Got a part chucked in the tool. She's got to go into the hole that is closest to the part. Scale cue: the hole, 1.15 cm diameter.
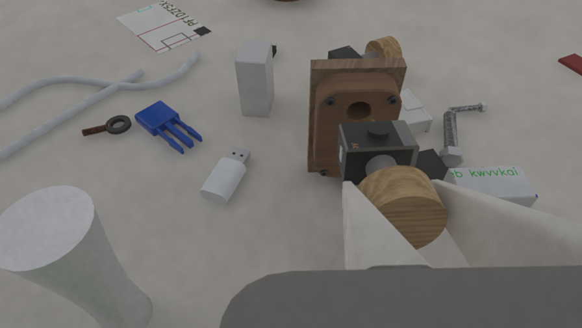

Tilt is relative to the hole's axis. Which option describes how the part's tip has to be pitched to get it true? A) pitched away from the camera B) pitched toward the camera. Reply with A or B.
B
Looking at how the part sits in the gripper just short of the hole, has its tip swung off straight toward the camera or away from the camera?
Its tip has swung 9° away from the camera.
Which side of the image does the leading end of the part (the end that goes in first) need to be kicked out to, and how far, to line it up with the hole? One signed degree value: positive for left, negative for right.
-5°
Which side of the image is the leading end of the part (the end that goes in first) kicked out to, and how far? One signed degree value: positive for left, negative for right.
5°
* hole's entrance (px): (358, 111)
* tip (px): (364, 125)
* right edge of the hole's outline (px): (371, 108)
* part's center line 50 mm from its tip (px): (396, 206)
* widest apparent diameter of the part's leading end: 20 px
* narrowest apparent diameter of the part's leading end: 15 px
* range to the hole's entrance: 17.8 cm
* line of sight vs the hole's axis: 42 degrees
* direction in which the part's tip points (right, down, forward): [-0.05, -0.62, 0.78]
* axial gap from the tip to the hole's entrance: 10.9 mm
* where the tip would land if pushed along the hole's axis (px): (361, 109)
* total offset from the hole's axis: 1.5 mm
